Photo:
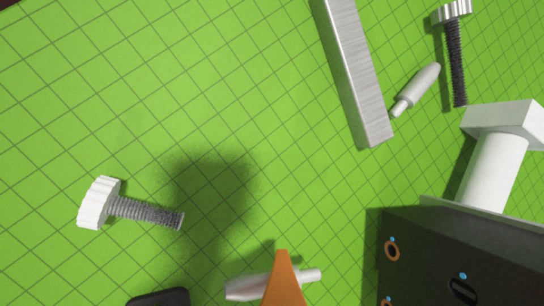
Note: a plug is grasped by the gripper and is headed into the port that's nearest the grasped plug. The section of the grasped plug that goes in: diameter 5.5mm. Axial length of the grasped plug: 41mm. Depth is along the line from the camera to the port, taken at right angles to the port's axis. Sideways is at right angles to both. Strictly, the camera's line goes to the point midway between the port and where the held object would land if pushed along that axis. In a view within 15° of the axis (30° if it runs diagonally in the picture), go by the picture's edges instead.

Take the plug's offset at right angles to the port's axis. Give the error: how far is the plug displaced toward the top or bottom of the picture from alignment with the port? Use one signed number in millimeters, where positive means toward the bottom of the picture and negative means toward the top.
+4.8 mm
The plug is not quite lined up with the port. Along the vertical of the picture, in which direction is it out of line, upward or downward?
Downward
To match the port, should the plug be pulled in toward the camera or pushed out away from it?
Pulled in
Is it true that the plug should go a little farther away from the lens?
No
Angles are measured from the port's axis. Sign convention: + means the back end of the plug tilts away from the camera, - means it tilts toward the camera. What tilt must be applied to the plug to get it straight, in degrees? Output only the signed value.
+1.6
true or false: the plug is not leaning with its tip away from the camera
false
